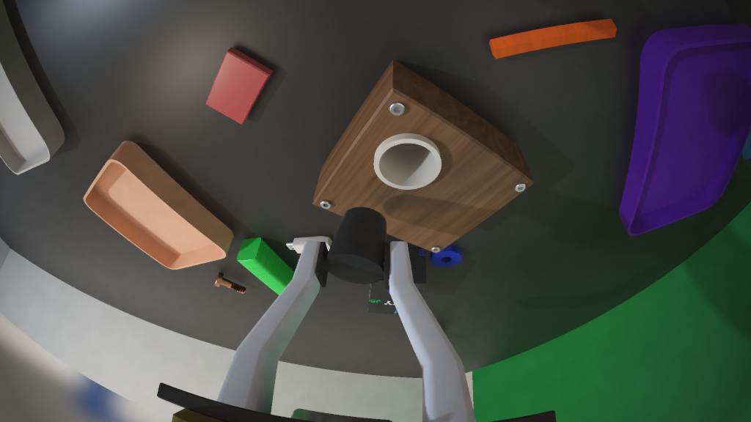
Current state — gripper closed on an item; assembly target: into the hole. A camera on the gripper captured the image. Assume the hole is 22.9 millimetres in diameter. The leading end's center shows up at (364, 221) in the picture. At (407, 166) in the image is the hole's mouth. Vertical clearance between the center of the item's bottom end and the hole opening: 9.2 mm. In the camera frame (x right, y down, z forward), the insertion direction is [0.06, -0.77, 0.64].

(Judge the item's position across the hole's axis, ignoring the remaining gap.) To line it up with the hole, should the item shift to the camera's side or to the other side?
the camera's side
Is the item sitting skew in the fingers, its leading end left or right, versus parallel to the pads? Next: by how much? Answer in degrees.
Right, 6°
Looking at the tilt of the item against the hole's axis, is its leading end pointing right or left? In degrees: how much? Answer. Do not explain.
Right, 6°
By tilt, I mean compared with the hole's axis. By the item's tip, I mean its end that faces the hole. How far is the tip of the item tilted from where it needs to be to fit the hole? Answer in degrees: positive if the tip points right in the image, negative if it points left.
+6°
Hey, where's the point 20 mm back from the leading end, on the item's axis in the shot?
(356, 260)
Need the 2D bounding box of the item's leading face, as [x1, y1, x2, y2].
[343, 207, 386, 234]
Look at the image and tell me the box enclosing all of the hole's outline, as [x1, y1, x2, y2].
[379, 143, 436, 186]
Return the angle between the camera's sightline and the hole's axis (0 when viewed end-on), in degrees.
41°
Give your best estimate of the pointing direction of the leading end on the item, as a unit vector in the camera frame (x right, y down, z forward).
[0.15, -0.75, 0.64]
